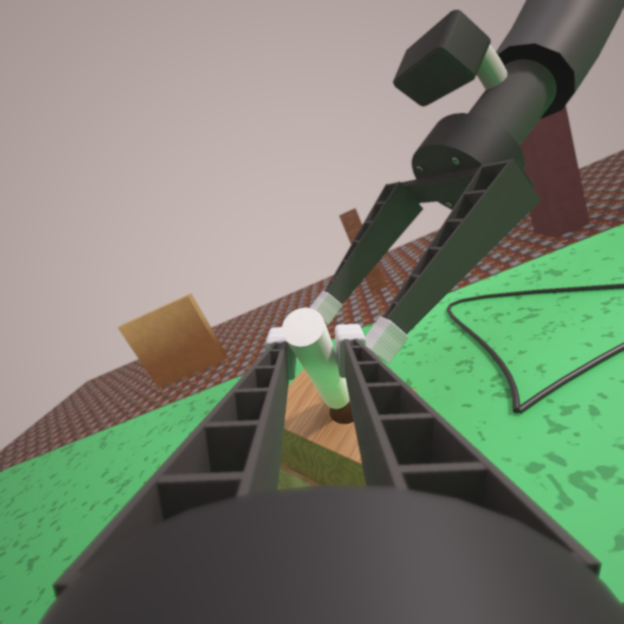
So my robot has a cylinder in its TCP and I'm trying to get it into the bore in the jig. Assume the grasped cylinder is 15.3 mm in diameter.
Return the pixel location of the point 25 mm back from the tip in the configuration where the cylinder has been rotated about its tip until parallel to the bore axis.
(336, 359)
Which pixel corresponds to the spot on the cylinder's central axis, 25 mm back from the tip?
(328, 379)
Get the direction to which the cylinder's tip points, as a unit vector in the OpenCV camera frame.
[0.21, 0.50, 0.84]
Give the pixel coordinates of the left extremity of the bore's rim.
(329, 412)
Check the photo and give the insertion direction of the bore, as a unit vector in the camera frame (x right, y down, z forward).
[0.04, 0.85, 0.53]
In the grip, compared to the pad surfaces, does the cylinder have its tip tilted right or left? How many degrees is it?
10.3 deg right
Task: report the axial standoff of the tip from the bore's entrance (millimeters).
12
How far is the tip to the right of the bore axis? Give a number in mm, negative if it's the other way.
-4
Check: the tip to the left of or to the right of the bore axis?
left
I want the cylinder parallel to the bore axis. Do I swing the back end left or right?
right
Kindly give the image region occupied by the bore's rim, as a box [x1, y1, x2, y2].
[329, 401, 358, 424]
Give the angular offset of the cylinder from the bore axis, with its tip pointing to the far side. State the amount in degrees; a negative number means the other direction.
27.6
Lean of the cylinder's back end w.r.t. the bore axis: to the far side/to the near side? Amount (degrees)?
27.6 deg to the near side
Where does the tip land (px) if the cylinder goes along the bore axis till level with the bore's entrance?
(336, 410)
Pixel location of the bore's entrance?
(343, 412)
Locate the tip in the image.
(336, 394)
